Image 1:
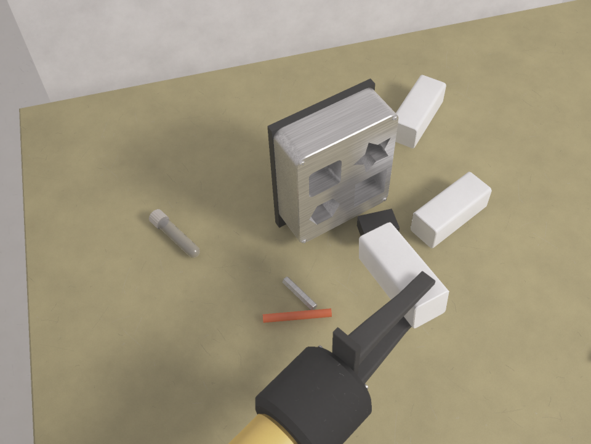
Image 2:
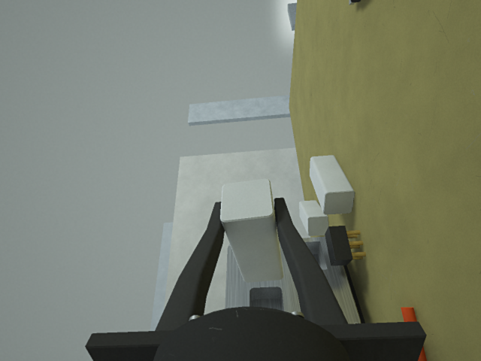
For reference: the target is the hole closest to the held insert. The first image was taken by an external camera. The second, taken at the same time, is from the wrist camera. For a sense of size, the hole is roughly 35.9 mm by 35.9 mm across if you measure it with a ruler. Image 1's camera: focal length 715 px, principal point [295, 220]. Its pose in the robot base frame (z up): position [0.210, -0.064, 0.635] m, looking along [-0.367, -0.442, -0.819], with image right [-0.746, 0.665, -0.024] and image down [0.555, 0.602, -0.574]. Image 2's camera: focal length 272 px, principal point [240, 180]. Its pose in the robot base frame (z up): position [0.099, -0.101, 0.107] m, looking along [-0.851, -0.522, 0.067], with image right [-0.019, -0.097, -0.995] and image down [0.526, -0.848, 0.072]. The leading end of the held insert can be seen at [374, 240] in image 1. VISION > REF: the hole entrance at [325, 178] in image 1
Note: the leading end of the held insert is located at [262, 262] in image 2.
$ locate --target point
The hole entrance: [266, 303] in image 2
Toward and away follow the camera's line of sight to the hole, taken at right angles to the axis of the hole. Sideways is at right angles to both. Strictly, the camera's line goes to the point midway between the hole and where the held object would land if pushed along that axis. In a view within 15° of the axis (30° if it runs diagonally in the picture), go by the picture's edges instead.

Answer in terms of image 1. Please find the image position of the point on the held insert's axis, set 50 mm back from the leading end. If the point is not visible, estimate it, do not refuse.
[407, 280]
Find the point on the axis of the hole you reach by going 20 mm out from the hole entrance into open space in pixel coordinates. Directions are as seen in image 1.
[336, 193]
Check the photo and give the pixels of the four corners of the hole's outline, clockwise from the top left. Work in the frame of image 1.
[308, 175], [341, 158], [340, 182], [309, 198]
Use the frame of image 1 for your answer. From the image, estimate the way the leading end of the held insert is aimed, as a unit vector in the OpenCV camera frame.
[-0.48, -0.66, 0.58]
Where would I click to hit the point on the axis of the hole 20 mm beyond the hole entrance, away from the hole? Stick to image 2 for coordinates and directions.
[265, 294]
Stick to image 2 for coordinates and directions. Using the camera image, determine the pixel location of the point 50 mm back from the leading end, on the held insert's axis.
[253, 229]
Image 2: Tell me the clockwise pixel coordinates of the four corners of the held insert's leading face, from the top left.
[243, 248], [279, 244], [283, 279], [244, 282]
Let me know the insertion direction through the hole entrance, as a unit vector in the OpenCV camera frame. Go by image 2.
[0.10, 0.74, 0.67]
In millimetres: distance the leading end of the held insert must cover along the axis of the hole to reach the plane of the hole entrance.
81 mm
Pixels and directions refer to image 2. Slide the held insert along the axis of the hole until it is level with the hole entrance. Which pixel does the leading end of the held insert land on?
[265, 304]
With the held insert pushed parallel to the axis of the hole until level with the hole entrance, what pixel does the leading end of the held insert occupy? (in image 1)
[324, 178]
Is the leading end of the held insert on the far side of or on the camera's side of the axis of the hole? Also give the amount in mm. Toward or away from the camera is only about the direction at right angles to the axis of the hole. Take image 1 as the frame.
camera's side, 1 mm
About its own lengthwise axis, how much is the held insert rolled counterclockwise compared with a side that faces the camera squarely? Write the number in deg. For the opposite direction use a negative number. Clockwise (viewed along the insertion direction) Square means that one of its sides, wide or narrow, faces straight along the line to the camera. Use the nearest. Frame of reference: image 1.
-23
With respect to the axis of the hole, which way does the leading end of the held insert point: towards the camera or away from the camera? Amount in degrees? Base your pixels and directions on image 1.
away, 5 degrees
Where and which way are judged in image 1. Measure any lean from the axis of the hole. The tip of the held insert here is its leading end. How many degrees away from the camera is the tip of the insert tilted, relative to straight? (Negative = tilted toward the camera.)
5°
